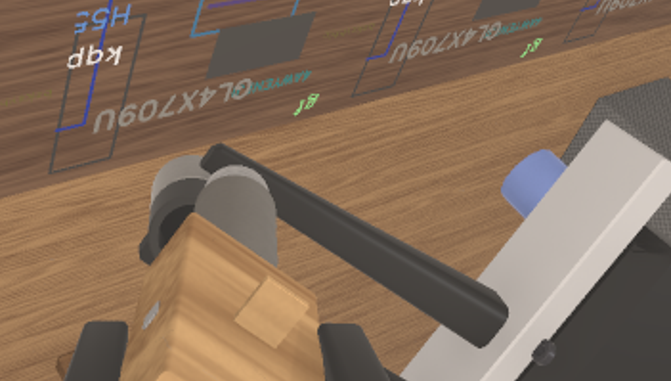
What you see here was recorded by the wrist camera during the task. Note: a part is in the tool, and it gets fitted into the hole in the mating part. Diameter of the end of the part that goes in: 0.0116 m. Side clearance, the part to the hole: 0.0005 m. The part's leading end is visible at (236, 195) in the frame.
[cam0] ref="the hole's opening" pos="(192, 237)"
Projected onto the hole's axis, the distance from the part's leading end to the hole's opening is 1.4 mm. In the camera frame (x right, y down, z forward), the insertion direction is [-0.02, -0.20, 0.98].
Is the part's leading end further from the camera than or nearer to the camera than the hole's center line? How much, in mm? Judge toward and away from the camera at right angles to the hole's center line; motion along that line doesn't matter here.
8 mm nearer
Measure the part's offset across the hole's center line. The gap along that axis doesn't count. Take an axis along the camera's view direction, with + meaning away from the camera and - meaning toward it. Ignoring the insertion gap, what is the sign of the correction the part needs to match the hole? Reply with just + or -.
+
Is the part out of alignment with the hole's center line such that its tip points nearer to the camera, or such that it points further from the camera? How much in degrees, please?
2 degrees nearer
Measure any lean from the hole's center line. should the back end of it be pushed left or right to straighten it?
right
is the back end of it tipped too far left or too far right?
left
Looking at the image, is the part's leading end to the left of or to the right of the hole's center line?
right
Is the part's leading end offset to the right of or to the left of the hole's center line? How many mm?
8 mm right
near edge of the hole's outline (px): (189, 204)
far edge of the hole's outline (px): (195, 270)
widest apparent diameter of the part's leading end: 63 px
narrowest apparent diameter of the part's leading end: 58 px
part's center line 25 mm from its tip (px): (232, 258)
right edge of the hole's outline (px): (227, 234)
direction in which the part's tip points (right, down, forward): [0.06, -0.23, 0.97]
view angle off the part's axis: 22 degrees
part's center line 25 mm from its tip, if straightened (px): (245, 253)
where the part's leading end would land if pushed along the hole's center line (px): (235, 192)
